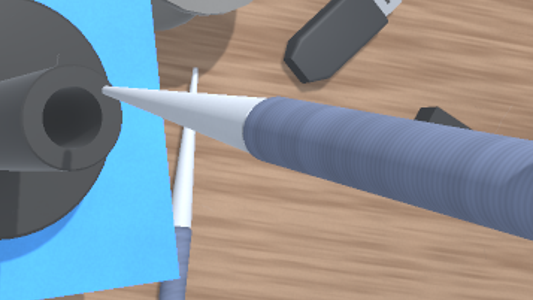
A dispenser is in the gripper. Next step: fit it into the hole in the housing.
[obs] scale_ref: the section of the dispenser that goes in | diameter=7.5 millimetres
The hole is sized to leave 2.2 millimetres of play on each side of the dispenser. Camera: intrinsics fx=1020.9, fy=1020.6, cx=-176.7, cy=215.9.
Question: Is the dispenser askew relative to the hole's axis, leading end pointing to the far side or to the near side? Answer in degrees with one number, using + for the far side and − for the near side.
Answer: 2.2
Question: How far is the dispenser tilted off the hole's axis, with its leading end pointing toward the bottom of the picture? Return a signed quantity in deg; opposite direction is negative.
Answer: -9.1
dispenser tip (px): x=106, y=90
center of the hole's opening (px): x=72, y=117
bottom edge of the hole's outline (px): x=76, y=148
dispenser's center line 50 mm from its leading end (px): x=256, y=125
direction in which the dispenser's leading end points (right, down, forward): [-0.12, -0.21, 0.97]
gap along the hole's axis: 15.6 mm
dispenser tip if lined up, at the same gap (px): x=105, y=113
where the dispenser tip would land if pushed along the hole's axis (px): x=72, y=96
